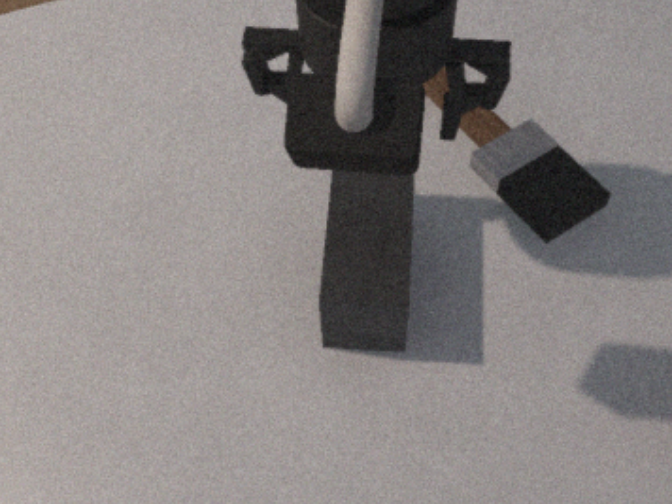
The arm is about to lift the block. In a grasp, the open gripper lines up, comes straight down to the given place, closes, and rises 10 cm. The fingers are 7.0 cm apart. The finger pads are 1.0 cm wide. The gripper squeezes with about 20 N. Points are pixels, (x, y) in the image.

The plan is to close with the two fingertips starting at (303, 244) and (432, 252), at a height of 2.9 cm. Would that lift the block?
Yes
